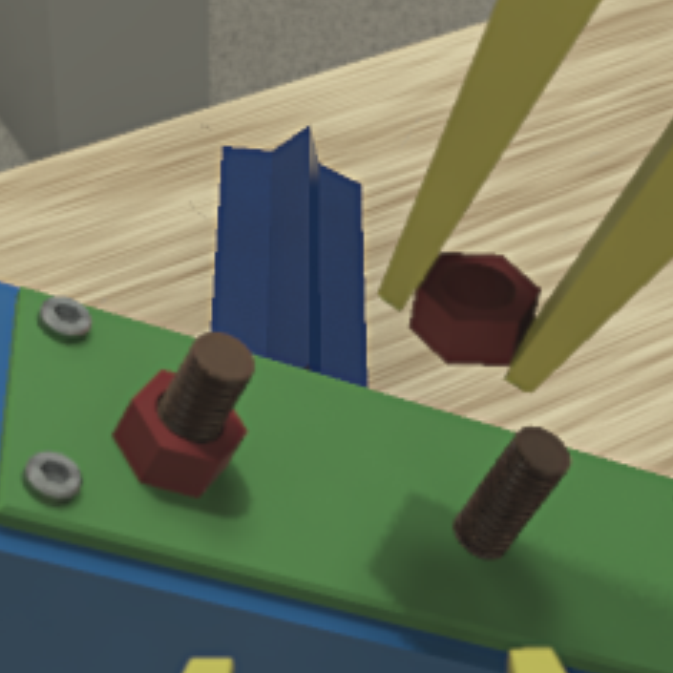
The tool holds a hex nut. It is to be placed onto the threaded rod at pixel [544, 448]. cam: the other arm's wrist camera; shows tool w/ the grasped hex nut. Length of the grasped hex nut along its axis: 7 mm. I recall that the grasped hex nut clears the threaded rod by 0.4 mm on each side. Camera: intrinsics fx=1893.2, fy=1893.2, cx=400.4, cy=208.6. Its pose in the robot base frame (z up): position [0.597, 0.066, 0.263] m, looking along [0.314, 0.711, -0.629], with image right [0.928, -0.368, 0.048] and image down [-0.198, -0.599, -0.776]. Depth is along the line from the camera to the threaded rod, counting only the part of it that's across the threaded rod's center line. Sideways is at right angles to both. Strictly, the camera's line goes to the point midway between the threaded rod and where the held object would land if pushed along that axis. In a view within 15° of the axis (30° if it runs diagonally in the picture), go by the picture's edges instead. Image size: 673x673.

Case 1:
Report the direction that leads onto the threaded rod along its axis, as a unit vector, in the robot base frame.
[-0.38, 0.12, -0.92]

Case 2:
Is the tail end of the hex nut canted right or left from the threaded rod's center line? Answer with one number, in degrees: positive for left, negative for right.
18

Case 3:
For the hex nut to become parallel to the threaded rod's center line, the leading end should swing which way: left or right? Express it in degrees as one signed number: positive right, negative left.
-18

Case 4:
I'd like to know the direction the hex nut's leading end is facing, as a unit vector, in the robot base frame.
[-0.10, -0.04, -0.99]

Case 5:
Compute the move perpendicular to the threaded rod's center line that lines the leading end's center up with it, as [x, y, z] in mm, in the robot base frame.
[13.0, -7.3, -6.4]

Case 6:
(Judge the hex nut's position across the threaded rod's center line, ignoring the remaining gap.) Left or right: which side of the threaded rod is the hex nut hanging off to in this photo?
left

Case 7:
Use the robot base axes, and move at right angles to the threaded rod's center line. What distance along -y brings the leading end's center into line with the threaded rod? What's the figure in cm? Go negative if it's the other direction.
0.73
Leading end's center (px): (470, 332)
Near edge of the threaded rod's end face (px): (534, 464)
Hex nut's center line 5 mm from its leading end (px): (476, 298)
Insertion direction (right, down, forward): [-0.44, 0.72, 0.54]
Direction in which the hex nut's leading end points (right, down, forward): [-0.13, 0.81, 0.57]
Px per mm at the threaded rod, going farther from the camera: 4.8
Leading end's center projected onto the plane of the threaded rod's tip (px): (426, 395)
